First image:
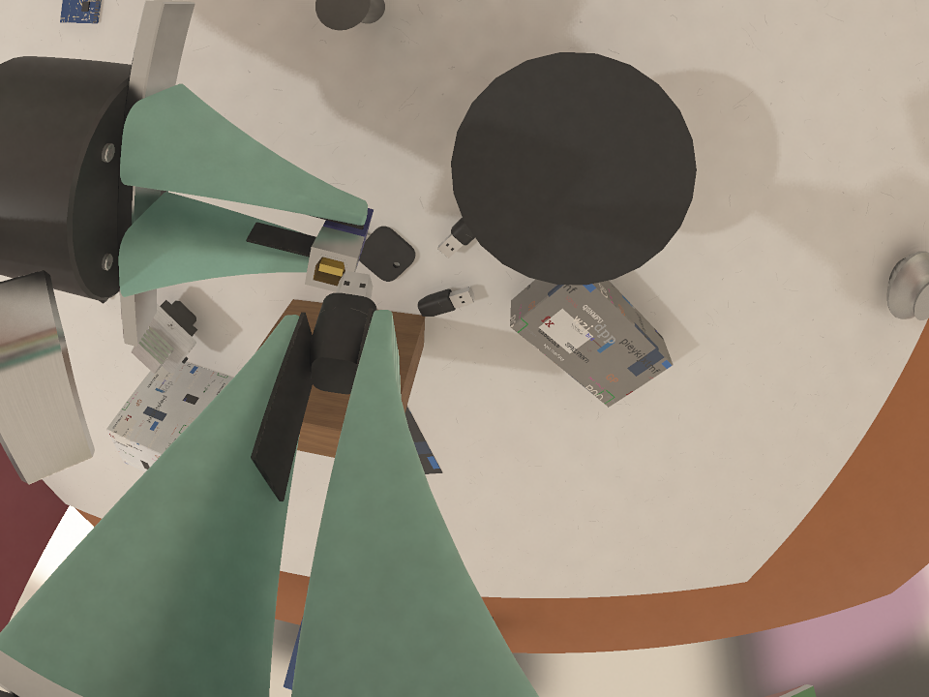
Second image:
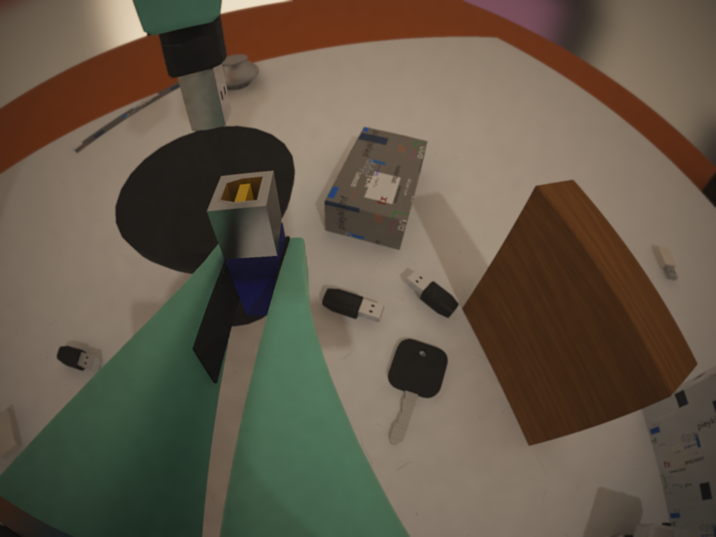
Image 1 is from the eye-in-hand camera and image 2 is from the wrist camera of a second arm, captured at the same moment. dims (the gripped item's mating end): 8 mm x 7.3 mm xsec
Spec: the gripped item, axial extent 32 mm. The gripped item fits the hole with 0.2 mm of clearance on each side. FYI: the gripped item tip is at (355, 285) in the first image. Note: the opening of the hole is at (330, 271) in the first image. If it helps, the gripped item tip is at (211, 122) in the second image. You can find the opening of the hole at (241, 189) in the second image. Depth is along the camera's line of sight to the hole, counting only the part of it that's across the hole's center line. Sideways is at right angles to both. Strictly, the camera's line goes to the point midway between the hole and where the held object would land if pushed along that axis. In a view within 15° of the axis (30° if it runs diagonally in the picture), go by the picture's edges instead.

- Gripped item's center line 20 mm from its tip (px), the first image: (344, 336)
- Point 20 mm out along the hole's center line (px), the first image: (313, 315)
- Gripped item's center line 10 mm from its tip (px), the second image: (201, 76)
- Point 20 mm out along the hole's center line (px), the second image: (220, 95)
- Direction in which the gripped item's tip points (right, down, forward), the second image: [0.03, 0.69, 0.72]
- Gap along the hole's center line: 12.1 mm
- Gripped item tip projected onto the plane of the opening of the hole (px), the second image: (224, 172)
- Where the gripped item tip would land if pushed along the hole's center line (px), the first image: (363, 261)
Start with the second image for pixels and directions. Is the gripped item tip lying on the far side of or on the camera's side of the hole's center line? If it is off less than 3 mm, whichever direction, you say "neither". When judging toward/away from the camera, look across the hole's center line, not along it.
Far side
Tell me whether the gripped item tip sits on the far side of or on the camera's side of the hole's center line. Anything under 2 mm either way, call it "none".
Far side
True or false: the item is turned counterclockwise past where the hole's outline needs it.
True
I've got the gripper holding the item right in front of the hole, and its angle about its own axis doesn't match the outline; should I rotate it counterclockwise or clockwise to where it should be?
Rotate it 6° clockwise.
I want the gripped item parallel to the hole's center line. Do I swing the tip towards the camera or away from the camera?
Away
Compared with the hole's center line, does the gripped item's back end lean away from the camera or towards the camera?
Away
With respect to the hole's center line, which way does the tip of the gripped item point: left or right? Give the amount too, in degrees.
1 degree right
